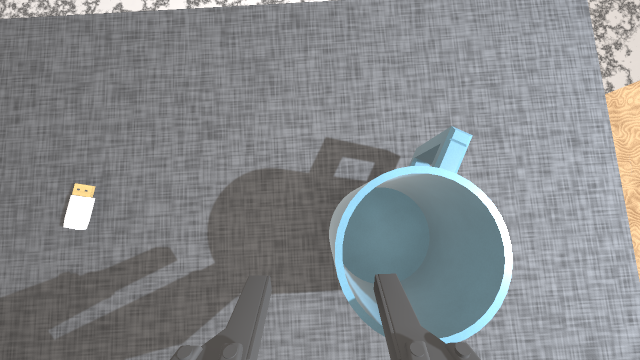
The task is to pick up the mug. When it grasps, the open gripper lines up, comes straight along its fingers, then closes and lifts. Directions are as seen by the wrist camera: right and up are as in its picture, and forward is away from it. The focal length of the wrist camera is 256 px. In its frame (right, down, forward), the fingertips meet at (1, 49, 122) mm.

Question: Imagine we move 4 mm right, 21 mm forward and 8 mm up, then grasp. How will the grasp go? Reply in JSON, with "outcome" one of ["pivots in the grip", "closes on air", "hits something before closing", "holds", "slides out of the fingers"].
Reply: {"outcome": "holds"}
